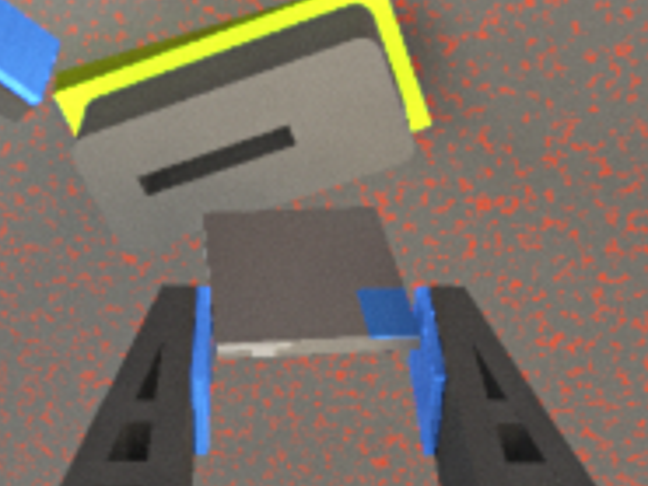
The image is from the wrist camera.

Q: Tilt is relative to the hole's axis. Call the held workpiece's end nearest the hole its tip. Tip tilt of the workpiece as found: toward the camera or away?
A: As found, the tip is tilted 3° away from the camera.
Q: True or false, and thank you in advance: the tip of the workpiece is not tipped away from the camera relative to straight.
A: False
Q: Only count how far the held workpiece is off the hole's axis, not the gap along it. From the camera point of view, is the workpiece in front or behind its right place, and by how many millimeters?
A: In front, 4.8 mm
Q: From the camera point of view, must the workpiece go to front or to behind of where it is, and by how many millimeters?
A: To behind, 4.8 mm
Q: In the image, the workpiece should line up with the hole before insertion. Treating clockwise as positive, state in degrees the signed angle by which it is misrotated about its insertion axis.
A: +22°
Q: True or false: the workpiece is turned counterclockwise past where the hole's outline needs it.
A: False
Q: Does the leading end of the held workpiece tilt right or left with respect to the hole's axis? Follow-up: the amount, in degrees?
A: Left, 5°
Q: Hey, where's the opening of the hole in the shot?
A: [216, 161]
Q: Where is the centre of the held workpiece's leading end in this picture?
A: [289, 215]
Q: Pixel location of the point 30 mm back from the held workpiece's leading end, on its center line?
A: [316, 337]
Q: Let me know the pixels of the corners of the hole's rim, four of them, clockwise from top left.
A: [137, 177], [288, 124], [296, 144], [147, 196]
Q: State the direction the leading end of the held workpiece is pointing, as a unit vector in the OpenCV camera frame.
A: [-0.09, -0.53, 0.85]
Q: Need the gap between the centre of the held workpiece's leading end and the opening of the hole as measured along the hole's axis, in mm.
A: 23.9 mm
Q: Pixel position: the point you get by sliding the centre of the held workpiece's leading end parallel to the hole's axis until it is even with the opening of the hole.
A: [286, 136]
